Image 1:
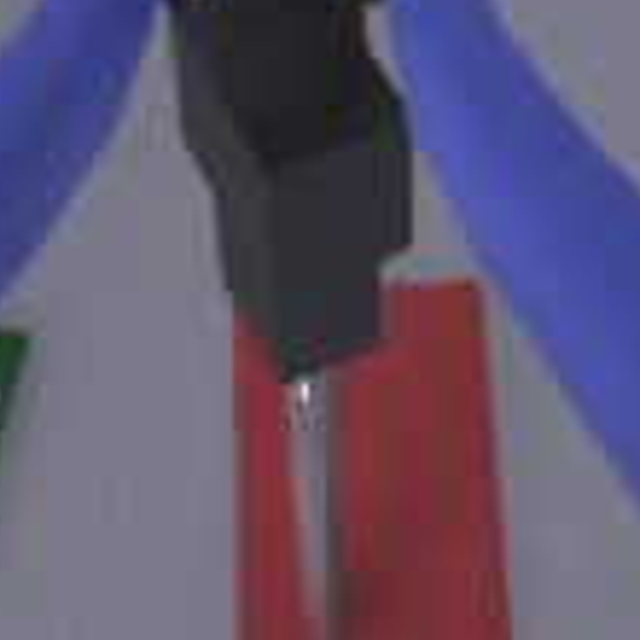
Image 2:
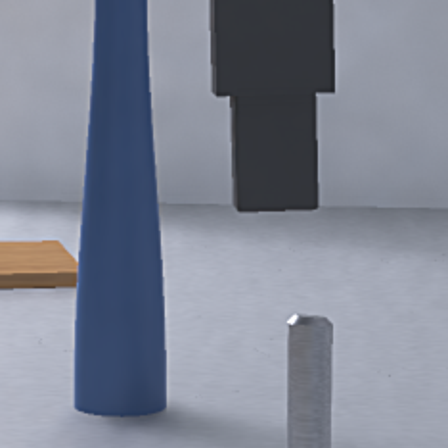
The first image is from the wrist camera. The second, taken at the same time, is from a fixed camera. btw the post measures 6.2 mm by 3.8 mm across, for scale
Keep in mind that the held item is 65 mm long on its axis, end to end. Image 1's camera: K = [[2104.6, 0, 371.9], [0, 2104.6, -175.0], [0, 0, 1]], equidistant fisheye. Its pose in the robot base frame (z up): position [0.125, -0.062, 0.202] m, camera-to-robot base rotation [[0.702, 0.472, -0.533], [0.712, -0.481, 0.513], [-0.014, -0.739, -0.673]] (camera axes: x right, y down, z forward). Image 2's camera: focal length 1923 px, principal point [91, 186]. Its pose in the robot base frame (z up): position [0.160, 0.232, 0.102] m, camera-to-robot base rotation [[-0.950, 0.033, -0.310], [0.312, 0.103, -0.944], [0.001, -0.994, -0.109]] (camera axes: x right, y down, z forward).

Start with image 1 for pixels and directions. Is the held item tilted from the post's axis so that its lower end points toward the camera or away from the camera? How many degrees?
Away, 1.9°

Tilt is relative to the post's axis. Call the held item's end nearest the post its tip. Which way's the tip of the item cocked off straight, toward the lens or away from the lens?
Away

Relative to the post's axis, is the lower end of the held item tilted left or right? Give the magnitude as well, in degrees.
Left, 0.6°

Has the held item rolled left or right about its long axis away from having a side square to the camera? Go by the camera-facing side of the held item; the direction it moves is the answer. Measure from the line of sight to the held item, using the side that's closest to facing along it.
Right

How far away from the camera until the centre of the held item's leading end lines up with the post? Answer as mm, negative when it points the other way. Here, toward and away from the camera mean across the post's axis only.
5.1

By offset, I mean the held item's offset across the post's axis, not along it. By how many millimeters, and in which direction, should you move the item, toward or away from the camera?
5.1 mm away from the camera

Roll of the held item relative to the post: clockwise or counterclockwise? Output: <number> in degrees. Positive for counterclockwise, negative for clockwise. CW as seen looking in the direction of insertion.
24.2

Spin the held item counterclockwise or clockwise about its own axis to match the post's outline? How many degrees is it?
Clockwise, 24.2°

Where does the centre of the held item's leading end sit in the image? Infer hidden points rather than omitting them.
[300, 313]

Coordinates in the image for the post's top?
[306, 360]

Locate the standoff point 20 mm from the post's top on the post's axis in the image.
[296, 213]

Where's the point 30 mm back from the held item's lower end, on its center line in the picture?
[287, 60]

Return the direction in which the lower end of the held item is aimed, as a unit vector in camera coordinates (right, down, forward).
[0.00, 0.72, 0.70]

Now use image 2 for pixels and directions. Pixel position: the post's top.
[310, 316]

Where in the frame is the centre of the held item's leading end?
[275, 207]

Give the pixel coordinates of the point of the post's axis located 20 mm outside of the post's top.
[312, 167]

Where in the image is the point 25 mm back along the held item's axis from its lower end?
[270, 20]

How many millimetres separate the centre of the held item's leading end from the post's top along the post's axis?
14.3 mm

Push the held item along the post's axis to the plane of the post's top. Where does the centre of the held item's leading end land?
[274, 313]

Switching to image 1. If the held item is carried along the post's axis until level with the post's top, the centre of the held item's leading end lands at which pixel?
[307, 413]
